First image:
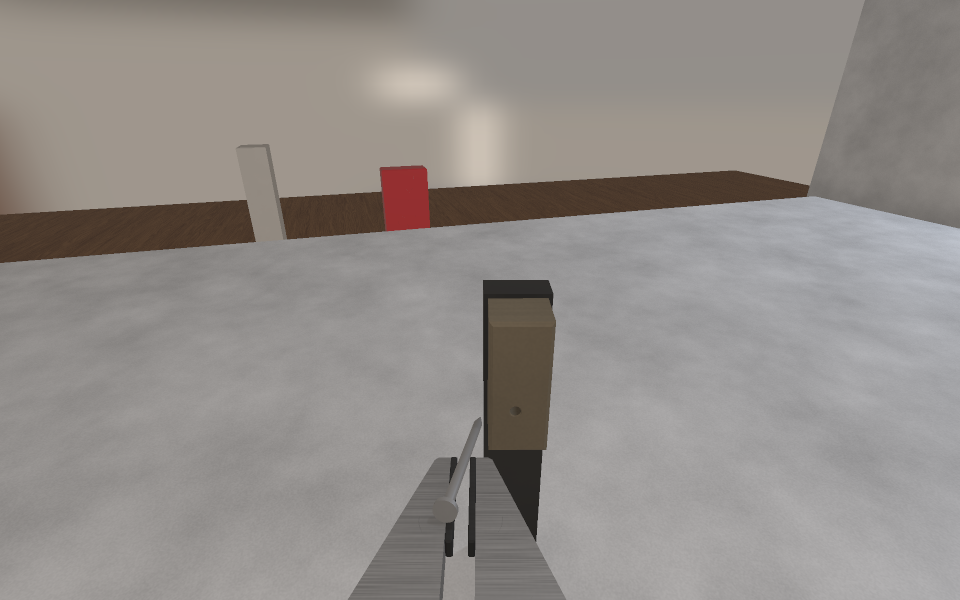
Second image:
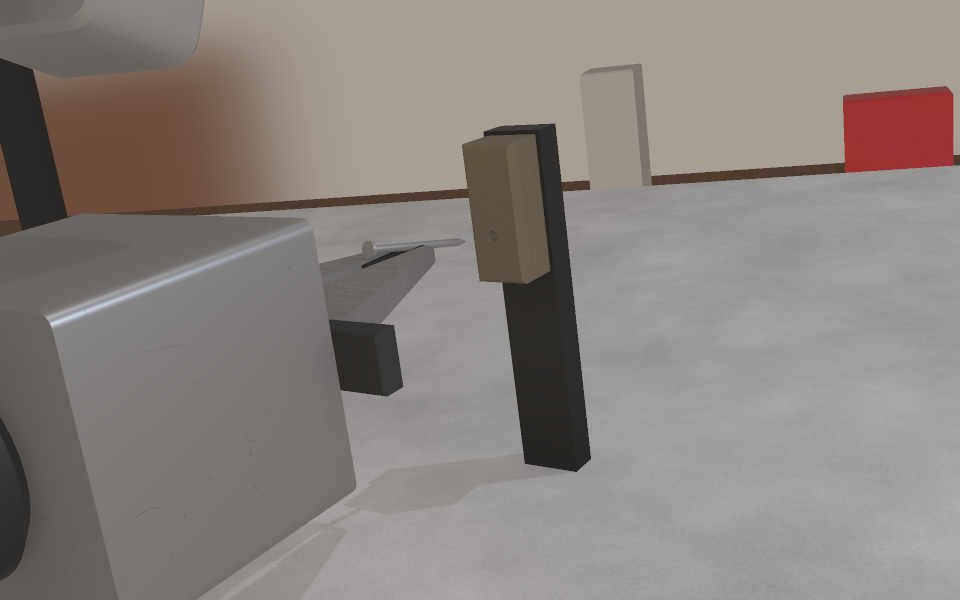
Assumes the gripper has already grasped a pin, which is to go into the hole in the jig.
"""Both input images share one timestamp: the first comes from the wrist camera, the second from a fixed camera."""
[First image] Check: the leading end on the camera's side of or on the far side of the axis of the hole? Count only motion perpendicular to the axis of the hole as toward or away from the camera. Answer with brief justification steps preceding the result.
The first image: leading end at (480, 417), hole at (515, 411)
The second image: leading end at (465, 241), hole at (492, 236)
Let g be the gap along the axis, d the offset away from the first image's camera, and s the offset to the right in the first image
s ≈ -8.8 mm
In the first image it looks 0.5 mm out along the axis: 0.63 g + 0.78 d + 0.05 s = 0.5
In the second image it looks -1.8 mm across the axis (down is positive): 0.95 d + 0.32 s = -1.8
Solving: g = 0.2 mm, d = 1.1 mm
So: Far side
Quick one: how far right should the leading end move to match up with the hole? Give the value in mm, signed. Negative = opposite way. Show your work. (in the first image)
Leading end at (480, 417), hole at (515, 411)
Gap along the axis ≈ 0.2 mm
Pushed straight in, it lands at (480, 416)
Its miss has a component of 35.5 px left
Scale that way ≈ 4.05 px/mm
Offset = 35.5 / 4.05 = 8.8 mm
So: 8.8
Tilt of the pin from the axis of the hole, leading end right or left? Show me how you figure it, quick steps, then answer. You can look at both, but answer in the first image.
Leading end at (480, 417)
30 mm back along its center line: (450, 496)
If it were straight, that would be at (480, 522)
The difference has a component of 27.7 px left
At about 5.36 px/mm, that's 27.7 / 5.36 = 5.2 mm
Its rear end leans asin(5.2 / 30) = 10° that way, so its leading end points right
So: Right
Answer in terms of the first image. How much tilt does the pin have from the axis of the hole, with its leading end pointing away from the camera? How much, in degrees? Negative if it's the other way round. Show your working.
Leading end at (480, 417)
30 mm back along its center line: (450, 496)
If it were straight, that would be at (480, 522)
The difference has a component of 22.6 px towards the camera
At about 3.84 px/mm, that's 22.6 / 3.84 = 5.9 mm
Its rear end leans asin(5.9 / 30) = 11° that way, so its leading end points away from the camera
So: 11
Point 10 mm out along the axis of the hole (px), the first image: (518, 440)
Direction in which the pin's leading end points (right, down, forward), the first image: [0.18, -0.24, 0.95]
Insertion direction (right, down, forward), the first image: [0.00, -0.42, 0.91]
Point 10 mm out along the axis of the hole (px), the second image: (471, 246)
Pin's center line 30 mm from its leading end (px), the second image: (380, 248)
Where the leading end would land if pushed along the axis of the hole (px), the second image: (466, 241)
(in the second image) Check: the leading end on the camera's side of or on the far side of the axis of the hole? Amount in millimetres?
Far side, 8.7 mm
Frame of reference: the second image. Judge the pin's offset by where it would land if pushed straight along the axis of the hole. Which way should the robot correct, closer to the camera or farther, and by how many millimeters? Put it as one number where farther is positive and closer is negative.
-8.7 mm
